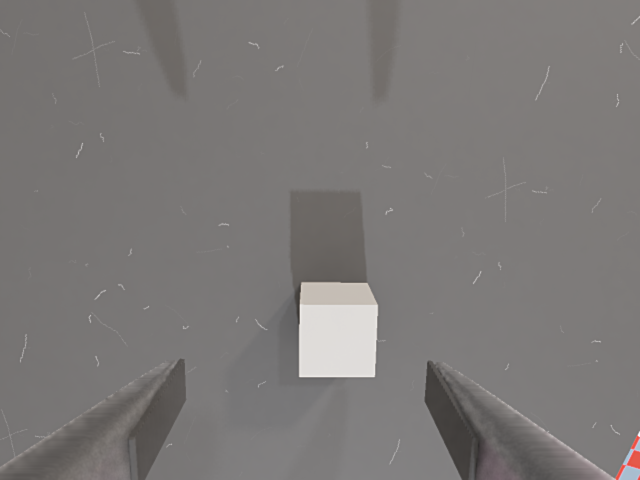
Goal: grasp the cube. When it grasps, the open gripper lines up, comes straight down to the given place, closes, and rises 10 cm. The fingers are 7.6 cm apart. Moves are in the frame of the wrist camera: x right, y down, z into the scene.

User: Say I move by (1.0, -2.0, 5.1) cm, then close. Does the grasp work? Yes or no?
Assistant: Yes

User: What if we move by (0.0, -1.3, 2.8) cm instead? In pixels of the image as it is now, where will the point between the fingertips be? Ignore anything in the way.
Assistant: (308, 321)

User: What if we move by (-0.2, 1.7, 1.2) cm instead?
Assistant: (303, 418)
